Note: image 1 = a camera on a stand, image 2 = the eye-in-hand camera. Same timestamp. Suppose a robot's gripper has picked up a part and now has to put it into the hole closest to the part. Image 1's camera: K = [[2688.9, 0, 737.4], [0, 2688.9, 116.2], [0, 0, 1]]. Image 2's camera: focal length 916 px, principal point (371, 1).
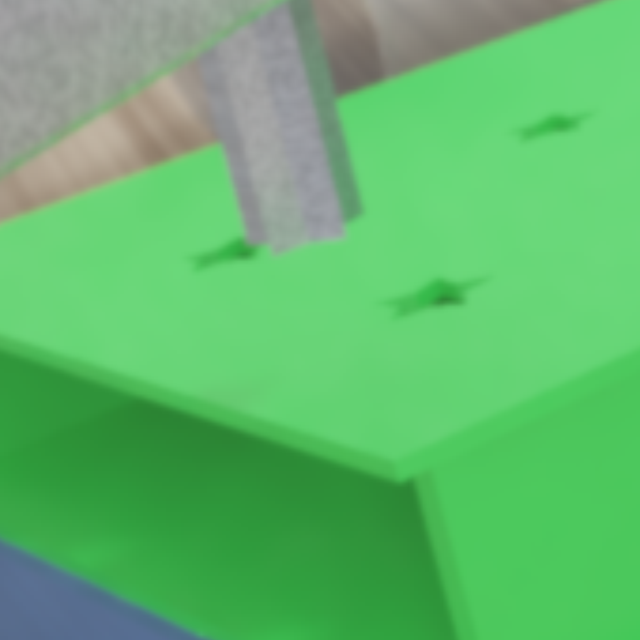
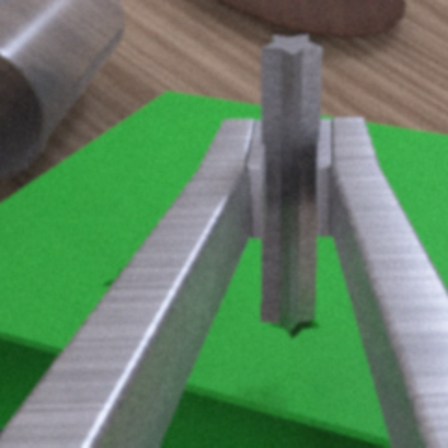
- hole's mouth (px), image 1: (432, 296)
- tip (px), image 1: (307, 234)
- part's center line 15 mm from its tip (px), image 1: (259, 48)
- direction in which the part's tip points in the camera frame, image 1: [0.20, 0.94, 0.27]
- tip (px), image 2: (287, 315)
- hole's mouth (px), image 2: (295, 320)
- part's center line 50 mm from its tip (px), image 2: (291, 45)
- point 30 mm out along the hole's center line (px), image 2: (291, 178)
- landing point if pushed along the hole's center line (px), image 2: (289, 361)
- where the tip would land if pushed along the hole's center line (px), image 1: (340, 351)

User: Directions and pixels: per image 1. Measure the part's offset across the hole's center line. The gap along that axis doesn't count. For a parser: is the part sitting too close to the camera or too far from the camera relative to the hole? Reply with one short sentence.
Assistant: It is too close to the camera.

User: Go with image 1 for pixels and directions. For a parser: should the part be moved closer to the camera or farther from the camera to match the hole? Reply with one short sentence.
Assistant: It should be moved farther from the camera.

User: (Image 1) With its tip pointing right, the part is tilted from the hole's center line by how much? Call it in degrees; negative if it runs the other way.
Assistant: -1

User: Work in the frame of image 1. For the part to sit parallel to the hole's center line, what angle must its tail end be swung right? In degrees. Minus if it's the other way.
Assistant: -1

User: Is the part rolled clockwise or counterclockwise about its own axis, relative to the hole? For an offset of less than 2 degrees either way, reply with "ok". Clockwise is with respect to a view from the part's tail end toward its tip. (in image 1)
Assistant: counterclockwise

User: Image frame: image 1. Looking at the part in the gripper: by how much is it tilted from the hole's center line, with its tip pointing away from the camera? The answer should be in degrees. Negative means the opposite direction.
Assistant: 2

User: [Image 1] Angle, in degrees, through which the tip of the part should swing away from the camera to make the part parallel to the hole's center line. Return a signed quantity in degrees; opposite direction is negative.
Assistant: -2

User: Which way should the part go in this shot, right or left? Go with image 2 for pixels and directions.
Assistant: It should go right.

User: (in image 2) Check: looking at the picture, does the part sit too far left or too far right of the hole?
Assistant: Too far left
